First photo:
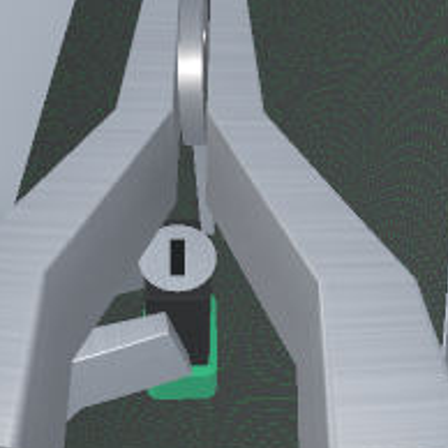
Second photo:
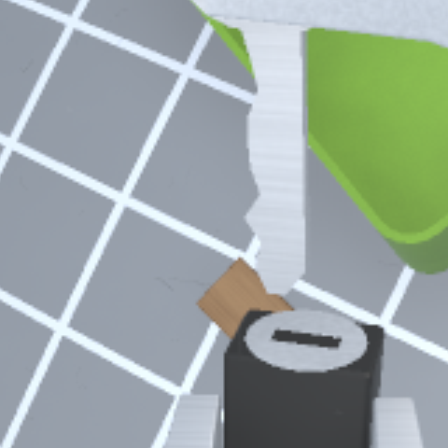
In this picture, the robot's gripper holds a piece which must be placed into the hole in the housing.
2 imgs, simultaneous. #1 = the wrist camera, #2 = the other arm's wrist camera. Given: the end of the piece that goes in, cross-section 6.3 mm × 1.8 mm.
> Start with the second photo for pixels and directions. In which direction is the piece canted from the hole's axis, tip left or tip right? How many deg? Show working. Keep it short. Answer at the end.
Tip at x=278, y=290
20 mm back along its center line: x=273, y=109
If it were straight, that would be at x=284, y=106
The difference has a component of 11.1 px left
At about 10.36 px/mm, that's 11.1 / 10.36 = 1.1 mm
Its back end leans asin(1.1 / 20) = 3° that way, so its tip points right
Answer: 3 degrees right
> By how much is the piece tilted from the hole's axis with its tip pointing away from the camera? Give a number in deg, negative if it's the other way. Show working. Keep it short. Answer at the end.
If it were straight, the piece would be seen about 63° from end-on
It's seen about 60° from end-on
Its back end leans 63 - 60 = 3° closer to the camera, so its tip points farther from the camera
Answer: +3
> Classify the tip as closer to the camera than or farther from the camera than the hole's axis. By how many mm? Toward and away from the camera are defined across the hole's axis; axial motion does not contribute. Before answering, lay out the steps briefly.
The second photo: tip at x=278, y=290, hole at x=306, y=339
The first photo: tip at x=208, y=227, hole at x=177, y=257
Let g be the gap along the axis, d the offset away from the second photo's camera, and s the offset to the right in the second photo
s ≈ -3.0 mm
In the second photo it looks 5.0 mm out along the axis: 0.87 g + 0.5 d + 0.01 s = 5.0
In the first photo it looks 5.2 mm across the axis (right is positive): 0.99 d + 0.16 s = 5.2
Solving: g = 2.5 mm, d = 5.7 mm
Answer: 5.7 mm farther
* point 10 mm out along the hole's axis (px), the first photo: x=176, y=226
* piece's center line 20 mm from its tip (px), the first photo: x=202, y=152
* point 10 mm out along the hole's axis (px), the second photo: x=310, y=249
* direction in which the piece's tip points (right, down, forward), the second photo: [0.02, 0.90, 0.45]
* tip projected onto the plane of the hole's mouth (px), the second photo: x=277, y=311
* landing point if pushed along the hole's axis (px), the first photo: x=208, y=235
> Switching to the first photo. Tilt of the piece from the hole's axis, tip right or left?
right
